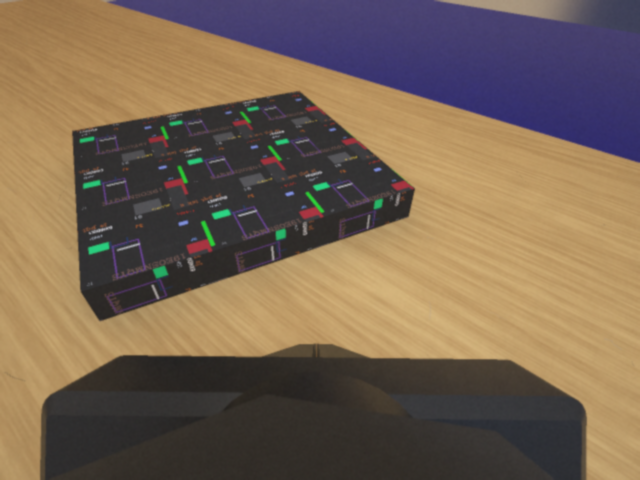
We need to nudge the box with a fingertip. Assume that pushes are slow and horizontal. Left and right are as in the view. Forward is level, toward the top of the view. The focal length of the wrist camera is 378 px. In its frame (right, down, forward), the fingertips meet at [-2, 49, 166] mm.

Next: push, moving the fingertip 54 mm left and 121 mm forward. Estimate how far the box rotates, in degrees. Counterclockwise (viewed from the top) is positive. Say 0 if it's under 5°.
0

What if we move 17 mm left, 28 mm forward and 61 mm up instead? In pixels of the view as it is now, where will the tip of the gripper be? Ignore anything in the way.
[274, 200]

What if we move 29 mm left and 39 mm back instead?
[235, 448]

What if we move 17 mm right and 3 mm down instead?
[353, 355]

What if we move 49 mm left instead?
[203, 350]
